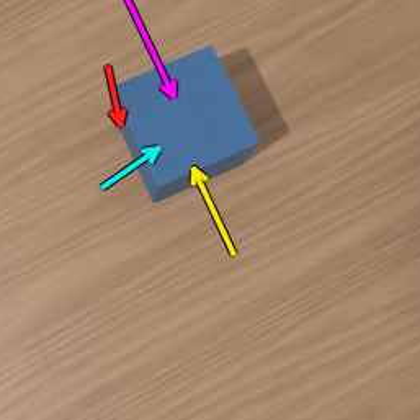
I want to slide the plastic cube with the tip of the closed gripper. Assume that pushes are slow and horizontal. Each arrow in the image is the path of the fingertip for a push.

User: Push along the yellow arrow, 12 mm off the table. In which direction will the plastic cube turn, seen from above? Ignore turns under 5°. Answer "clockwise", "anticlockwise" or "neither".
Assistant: neither
